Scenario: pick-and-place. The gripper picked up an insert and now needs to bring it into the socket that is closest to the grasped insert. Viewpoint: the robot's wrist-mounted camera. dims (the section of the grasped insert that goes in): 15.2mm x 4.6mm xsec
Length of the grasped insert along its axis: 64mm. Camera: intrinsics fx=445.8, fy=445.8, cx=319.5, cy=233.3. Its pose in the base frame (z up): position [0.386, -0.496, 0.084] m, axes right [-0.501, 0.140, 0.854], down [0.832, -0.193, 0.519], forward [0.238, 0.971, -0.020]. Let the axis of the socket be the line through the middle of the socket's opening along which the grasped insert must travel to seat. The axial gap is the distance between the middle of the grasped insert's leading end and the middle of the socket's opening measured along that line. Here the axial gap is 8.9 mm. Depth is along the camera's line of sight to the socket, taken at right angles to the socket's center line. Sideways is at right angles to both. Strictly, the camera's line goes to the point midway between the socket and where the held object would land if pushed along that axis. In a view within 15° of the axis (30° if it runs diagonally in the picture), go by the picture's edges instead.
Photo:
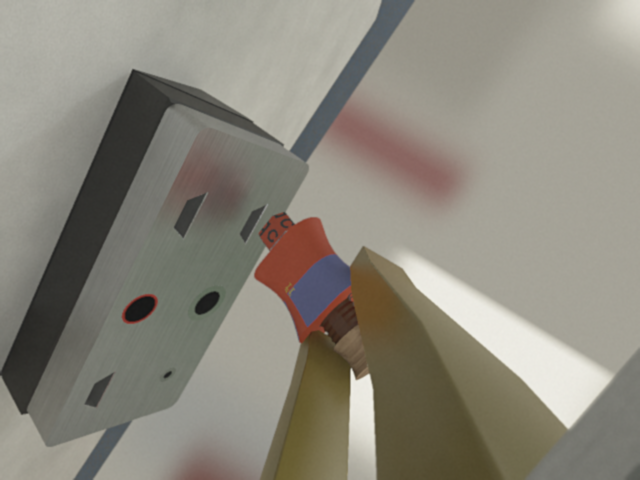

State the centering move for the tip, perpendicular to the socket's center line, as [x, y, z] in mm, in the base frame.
[4.9, 1.6, 0.8]
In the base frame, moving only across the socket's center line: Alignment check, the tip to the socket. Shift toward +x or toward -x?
+x
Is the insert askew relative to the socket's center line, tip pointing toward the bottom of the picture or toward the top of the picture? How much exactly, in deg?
11° up
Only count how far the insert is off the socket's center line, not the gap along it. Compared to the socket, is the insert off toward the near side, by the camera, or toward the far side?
Toward the near side, 3.4 mm.
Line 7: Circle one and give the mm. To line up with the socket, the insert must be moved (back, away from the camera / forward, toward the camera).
Back, away from the camera, 3.4 mm
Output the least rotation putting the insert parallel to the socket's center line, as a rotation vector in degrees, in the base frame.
[-1, -10, -5]
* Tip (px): (268, 225)
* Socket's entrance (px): (251, 223)
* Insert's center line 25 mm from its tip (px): (306, 273)
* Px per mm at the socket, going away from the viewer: 1.5
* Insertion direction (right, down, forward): [-0.69, -0.55, 0.46]
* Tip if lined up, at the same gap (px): (265, 236)
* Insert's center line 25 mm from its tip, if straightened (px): (314, 263)
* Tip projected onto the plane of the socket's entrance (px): (254, 212)
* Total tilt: 11°
